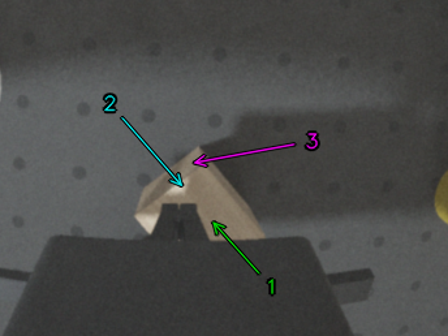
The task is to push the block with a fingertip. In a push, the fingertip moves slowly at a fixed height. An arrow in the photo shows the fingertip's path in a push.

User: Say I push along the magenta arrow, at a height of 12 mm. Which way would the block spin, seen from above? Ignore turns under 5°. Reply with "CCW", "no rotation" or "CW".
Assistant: CCW
